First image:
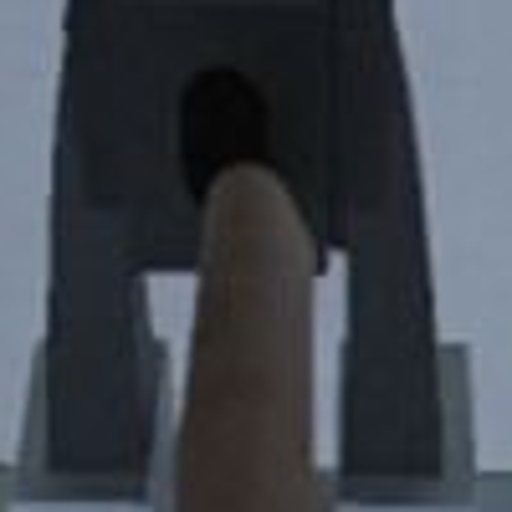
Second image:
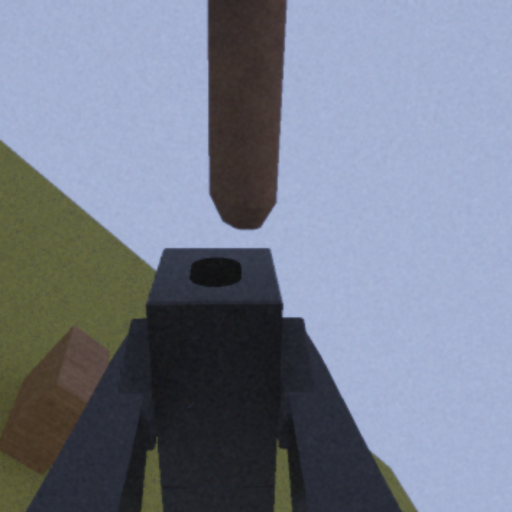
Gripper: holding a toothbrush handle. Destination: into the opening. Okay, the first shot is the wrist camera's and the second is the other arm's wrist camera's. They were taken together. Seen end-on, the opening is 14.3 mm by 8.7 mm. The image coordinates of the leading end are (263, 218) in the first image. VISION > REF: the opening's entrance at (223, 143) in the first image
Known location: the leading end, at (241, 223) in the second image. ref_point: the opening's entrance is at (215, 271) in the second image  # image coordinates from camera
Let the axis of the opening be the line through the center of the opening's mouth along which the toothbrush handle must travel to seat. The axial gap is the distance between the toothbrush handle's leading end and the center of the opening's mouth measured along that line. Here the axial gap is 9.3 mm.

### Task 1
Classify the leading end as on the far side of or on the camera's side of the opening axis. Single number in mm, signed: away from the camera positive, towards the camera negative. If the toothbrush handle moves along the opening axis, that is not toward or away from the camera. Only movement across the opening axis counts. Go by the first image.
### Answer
3

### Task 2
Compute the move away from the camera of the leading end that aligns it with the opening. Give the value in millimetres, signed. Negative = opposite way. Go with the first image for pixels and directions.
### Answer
-3

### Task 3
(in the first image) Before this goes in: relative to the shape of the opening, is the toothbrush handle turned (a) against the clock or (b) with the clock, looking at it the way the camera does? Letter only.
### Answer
a

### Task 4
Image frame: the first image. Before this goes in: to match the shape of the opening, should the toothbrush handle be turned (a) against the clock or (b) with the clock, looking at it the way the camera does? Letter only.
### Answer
b

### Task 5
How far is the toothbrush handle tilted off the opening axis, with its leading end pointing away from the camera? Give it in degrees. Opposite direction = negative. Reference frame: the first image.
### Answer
-0.5

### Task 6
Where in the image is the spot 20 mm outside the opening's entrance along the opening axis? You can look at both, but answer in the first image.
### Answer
(211, 216)

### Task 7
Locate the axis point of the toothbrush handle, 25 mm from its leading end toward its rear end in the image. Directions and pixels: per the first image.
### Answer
(256, 326)

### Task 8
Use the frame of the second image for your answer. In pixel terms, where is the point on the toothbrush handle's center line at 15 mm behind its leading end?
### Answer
(243, 119)

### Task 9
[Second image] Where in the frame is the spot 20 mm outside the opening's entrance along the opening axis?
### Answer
(213, 147)

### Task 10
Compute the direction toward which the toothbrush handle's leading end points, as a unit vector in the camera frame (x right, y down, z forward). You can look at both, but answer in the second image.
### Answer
[-0.02, 0.88, 0.48]

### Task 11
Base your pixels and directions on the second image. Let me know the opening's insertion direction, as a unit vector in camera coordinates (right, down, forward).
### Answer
[0.00, 0.88, 0.47]

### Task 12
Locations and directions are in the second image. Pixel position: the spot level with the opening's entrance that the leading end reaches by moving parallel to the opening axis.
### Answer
(241, 279)

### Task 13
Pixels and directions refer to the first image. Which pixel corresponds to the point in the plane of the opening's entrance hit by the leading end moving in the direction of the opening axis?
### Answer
(267, 184)

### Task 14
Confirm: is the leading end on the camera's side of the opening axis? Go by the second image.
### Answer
yes
